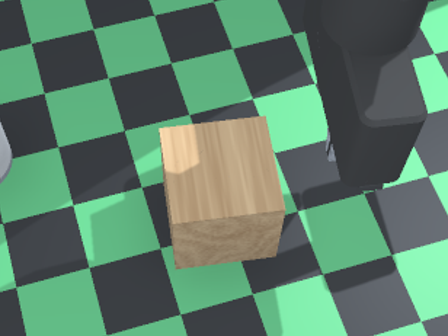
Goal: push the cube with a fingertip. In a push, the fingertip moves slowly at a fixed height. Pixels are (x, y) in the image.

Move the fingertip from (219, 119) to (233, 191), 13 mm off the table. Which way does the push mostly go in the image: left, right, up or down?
down

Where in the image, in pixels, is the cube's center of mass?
(219, 194)

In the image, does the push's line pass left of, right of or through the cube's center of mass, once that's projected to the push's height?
Right of it

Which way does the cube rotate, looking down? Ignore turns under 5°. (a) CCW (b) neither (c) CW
c
